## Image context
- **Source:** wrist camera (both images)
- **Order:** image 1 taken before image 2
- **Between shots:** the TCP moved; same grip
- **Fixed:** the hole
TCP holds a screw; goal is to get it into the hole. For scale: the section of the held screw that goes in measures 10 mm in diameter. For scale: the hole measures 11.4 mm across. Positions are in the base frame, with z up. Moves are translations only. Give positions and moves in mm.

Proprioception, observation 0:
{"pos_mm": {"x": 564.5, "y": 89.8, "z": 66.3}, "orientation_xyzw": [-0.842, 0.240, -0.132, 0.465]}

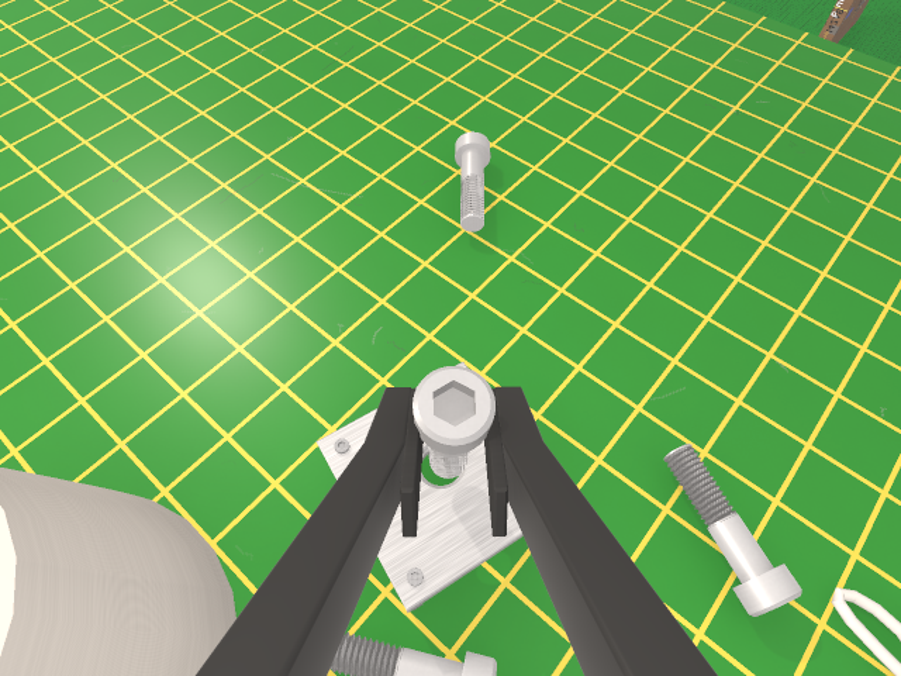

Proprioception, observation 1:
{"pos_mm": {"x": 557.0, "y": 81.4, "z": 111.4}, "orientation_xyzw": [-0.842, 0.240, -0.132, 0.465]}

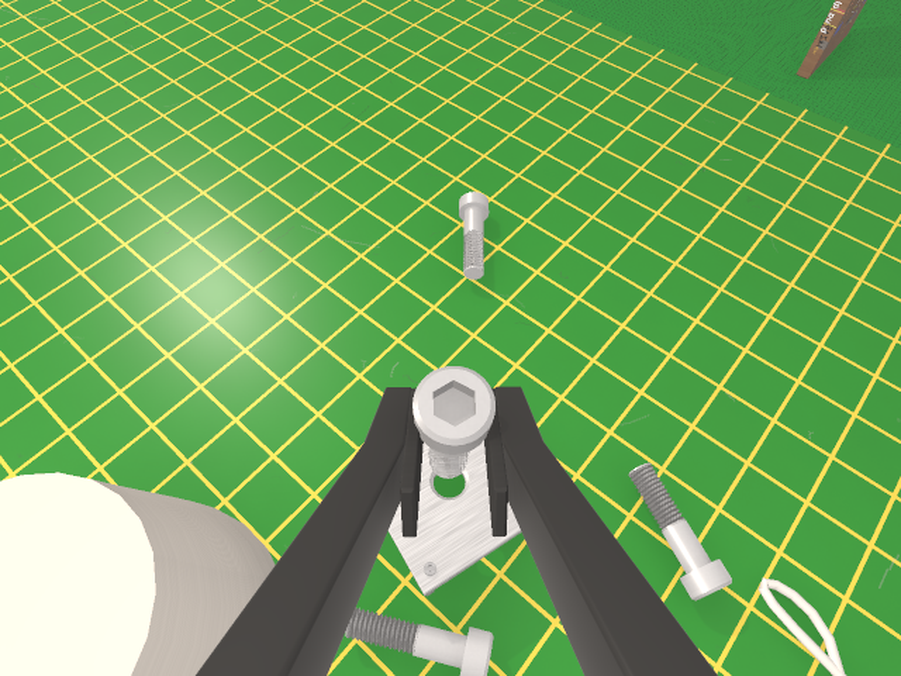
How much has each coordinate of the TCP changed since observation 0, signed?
{"x": -7.5, "y": -8.4, "z": 45.1}
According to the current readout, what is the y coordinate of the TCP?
81.4
